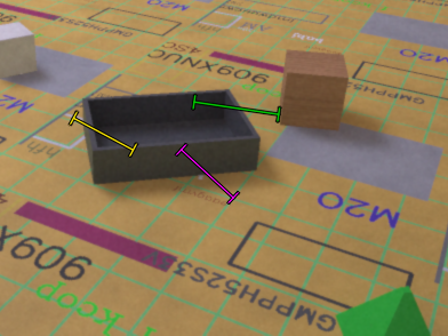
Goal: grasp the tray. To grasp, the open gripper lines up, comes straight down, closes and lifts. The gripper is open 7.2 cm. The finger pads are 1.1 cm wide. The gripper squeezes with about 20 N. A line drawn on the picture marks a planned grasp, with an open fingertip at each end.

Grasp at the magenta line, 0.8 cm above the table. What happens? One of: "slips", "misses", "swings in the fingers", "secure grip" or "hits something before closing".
secure grip
